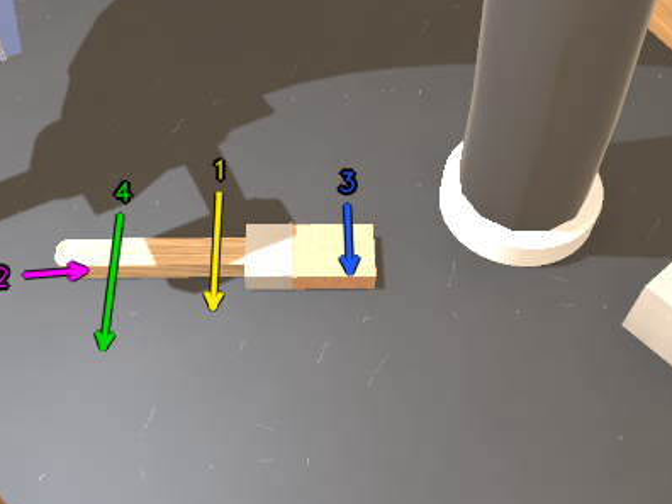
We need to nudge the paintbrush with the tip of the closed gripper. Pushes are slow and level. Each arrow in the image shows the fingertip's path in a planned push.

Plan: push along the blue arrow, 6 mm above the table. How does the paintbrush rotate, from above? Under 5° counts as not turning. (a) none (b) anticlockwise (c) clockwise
c
